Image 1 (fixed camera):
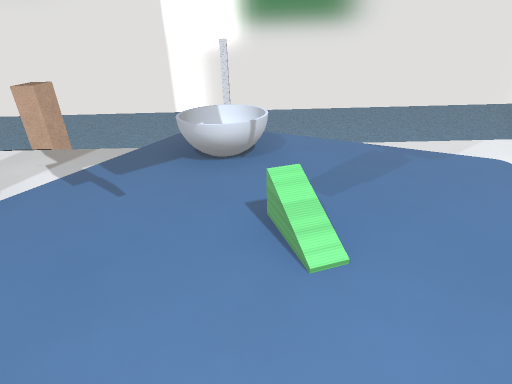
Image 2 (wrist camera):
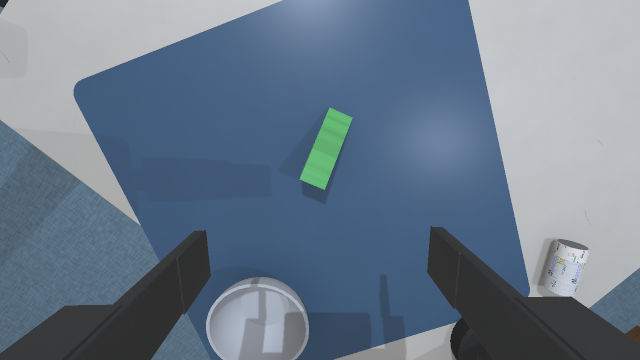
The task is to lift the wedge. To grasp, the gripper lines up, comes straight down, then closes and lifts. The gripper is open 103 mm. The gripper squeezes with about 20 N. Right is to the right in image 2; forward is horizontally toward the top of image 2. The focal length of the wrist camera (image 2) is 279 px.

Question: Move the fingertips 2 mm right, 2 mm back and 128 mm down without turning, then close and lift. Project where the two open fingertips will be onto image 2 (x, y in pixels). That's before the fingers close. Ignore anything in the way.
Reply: (263, 189) and (375, 187)

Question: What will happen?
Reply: A finger catches its edge, and pushes it aside.

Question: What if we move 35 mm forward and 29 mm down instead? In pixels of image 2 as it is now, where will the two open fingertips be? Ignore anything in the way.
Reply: (223, 169) and (412, 166)

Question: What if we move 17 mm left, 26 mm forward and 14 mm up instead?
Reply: (147, 208) and (406, 204)

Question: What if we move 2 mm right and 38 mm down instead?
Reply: (235, 223) and (406, 221)

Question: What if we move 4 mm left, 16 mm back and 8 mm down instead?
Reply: (210, 275) and (412, 272)

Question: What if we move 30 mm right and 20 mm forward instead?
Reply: (272, 211) and (499, 207)

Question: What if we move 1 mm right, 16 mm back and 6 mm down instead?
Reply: (218, 277) and (423, 274)
